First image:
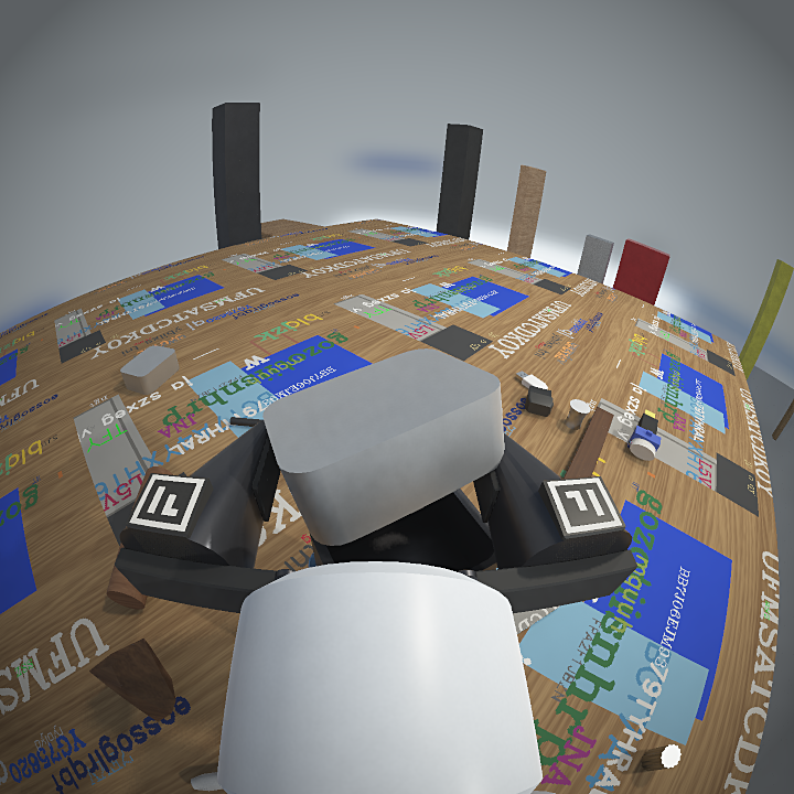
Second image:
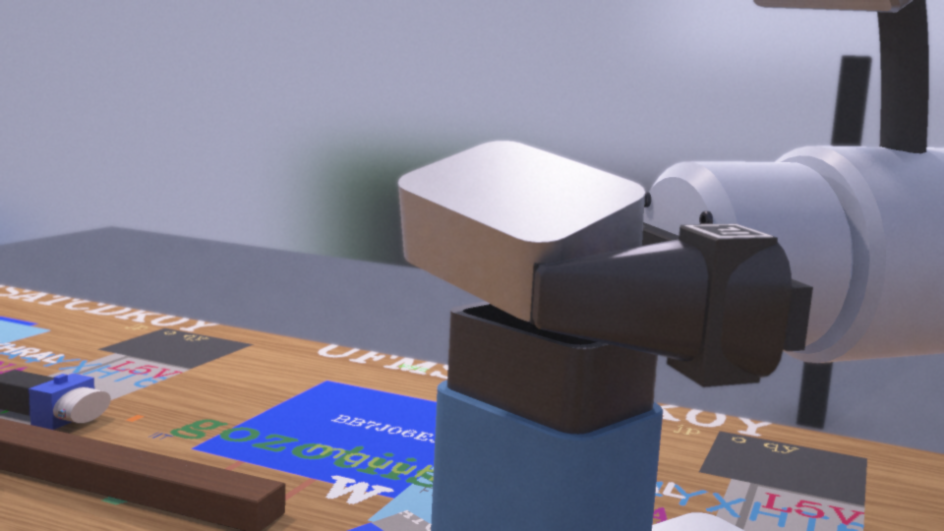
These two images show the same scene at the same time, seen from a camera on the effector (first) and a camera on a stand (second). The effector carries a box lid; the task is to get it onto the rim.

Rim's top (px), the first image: (408, 540)
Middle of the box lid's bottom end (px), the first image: (390, 464)
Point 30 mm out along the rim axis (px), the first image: (418, 478)
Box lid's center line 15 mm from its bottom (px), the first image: (379, 422)
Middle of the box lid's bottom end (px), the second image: (519, 260)
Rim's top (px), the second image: (553, 318)
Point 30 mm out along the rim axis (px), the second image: (560, 219)
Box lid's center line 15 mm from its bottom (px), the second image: (519, 213)
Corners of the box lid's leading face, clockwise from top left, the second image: (392, 255), (502, 205), (653, 266), (542, 330)
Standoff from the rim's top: 19.3 mm
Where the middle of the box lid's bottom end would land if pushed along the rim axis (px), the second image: (515, 326)
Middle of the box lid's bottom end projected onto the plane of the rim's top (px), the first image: (386, 503)

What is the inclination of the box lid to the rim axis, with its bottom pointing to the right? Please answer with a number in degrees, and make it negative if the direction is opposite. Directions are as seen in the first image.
16

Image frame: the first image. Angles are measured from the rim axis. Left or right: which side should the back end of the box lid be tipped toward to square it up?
Right

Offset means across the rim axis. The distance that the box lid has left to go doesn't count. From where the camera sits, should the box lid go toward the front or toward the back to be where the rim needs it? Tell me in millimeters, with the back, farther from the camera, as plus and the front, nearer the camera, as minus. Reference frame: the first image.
-13.6 mm

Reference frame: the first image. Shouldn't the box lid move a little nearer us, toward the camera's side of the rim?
Yes

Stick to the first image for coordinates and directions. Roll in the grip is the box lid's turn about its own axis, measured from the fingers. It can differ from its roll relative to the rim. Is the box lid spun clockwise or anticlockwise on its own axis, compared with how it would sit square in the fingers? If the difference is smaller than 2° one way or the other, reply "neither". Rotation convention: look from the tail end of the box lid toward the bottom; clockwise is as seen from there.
Anticlockwise

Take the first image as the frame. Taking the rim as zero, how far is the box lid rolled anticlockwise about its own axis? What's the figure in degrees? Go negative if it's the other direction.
-1

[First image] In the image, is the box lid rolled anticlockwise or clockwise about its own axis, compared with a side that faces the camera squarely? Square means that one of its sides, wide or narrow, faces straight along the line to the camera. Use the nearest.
Anticlockwise

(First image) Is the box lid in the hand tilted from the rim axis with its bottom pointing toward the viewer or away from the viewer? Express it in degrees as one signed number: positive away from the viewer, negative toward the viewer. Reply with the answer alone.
-8

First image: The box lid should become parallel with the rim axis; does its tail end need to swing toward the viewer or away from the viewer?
Toward
